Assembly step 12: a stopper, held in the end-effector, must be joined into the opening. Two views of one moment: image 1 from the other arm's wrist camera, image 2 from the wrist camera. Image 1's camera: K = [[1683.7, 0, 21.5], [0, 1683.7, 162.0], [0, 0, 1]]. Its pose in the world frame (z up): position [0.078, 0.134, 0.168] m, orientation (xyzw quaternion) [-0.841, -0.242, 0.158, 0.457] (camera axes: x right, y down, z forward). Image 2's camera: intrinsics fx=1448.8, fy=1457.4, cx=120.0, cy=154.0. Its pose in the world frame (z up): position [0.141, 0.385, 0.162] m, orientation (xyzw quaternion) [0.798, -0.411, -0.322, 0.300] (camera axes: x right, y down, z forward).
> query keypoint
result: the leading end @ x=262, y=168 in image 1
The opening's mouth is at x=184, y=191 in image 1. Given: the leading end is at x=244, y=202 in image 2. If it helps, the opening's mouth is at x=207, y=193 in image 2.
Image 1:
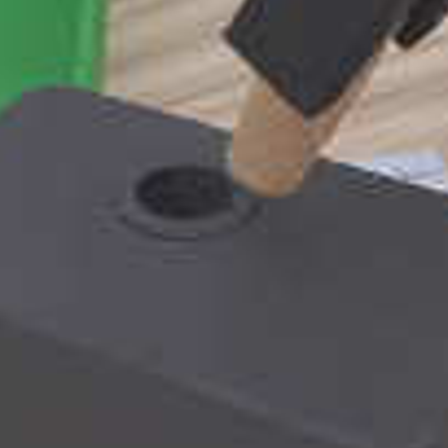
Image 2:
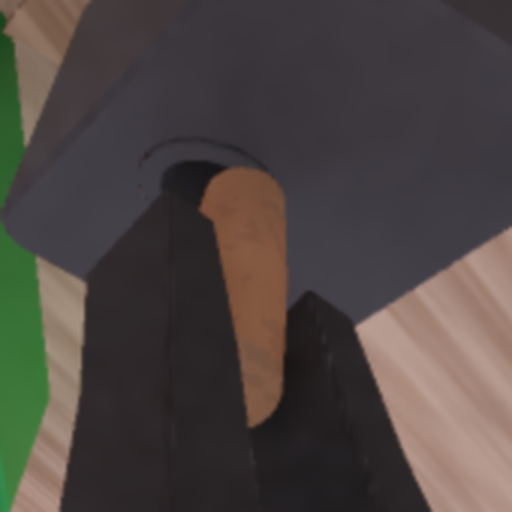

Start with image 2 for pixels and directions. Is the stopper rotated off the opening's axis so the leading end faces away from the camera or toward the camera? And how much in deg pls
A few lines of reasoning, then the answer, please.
If it were straight, the stopper would be seen about 52° from end-on
It's seen about 32° from end-on
Its tail end leans 52 - 32 = 20° toward the camera, so its leading end points away from the camera
=> away, 20 degrees
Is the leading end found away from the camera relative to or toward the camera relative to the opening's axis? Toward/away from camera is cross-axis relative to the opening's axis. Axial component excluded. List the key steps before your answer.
Image 2: leading end at x=244, y=202, opening at x=207, y=193
Image 1: leading end at x=262, y=168, opening at x=184, y=191
Let g be the gap along the axis, d the offset away from image 2's camera, and s the offset to the right in image 2
s ≈ 5.6 mm
In image 2 it looks -0.3 mm out along the axis: 0.79 g + 0.61 d - 0.01 s = -0.3
In image 1 it looks 11.1 mm across the axis (right is positive): -0.99 d - 0.13 s = 11.1
Solving: g = 8.9 mm, d = -11.9 mm
=> toward
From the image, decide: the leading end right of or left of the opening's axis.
right
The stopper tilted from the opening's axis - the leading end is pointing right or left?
left
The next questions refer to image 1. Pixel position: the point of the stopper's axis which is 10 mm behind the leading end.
x=288, y=117
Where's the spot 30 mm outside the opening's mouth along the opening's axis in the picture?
x=186, y=15
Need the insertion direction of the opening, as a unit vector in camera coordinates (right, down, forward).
[0.04, 0.85, 0.53]
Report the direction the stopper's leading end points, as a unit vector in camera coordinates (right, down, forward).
[-0.29, 0.73, 0.62]
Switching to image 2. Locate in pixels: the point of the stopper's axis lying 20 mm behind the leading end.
x=232, y=282
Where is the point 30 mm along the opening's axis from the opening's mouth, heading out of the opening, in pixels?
x=158, y=355
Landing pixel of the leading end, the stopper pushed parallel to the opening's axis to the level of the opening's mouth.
x=257, y=156
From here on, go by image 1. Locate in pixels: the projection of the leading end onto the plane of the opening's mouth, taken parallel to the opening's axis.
x=260, y=218
